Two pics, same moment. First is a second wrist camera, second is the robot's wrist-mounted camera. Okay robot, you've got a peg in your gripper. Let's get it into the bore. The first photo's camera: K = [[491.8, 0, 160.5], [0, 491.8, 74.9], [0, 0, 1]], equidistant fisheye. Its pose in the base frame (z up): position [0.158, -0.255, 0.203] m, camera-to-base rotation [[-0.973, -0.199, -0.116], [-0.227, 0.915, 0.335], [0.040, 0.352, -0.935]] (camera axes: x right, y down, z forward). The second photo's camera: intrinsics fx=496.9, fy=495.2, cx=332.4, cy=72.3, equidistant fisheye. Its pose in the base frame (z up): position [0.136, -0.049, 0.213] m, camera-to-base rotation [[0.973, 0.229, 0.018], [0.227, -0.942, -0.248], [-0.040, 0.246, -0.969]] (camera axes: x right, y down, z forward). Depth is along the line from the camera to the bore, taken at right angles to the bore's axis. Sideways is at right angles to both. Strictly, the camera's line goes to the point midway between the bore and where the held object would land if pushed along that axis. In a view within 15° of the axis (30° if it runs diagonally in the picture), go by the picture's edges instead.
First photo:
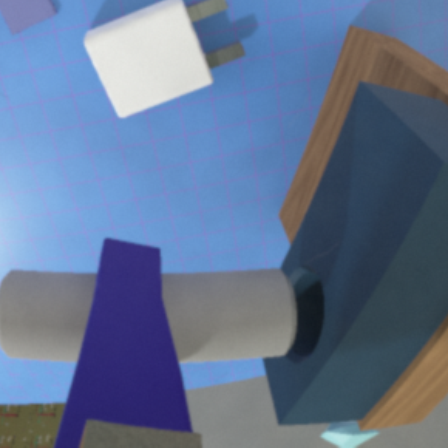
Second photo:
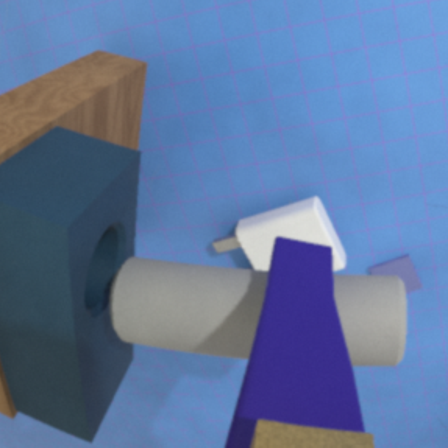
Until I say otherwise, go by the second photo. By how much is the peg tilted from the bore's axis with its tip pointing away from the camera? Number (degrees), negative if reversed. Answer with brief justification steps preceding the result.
If it were straight, the peg would be seen about 75° from end-on
It's seen about 66° from end-on
Its tail end leans 75 - 66 = 9° closer to the camera, so its tip points farther from the camera
=> 9

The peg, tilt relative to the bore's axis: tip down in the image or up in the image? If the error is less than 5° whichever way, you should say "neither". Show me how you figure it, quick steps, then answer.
Tip at (126, 298)
50 mm back along its center line: (292, 317)
If it were straight, that would be at (289, 343)
The difference has a component of 25.3 px up in the image
At about 3.35 px/mm, that's 25.3 / 3.35 = 7.6 mm
Its tail end leans asin(7.6 / 50) = 9° that way, so its tip points down in the image
=> Down
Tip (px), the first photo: (284, 311)
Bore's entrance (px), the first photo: (299, 314)
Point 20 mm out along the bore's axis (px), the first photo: (239, 310)
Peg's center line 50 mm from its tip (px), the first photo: (110, 318)
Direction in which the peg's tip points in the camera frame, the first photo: [1.00, 0.00, 0.04]
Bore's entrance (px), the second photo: (106, 269)
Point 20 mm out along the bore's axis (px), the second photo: (167, 289)
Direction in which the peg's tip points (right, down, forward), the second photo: [-1.00, -0.03, 0.03]
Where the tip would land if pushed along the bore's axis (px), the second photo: (101, 289)
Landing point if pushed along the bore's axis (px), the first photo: (309, 312)

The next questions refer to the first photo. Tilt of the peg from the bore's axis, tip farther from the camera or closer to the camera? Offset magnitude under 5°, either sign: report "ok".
Closer

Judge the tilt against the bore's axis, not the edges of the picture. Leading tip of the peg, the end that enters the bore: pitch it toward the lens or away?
Away

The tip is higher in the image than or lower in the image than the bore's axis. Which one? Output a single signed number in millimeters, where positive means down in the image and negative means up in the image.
-0.7

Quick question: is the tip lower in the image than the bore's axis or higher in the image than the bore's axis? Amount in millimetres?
Higher, 0.7 mm
